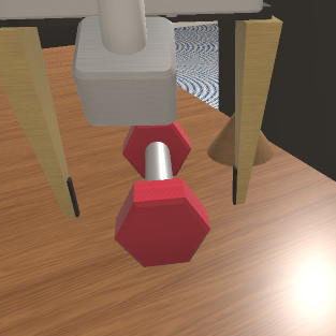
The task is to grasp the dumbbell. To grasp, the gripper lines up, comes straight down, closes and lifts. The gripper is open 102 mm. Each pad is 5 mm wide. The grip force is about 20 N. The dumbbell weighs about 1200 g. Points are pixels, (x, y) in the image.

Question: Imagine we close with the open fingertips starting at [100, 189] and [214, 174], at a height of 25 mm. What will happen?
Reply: It's held firmly, and lifts cleanly.
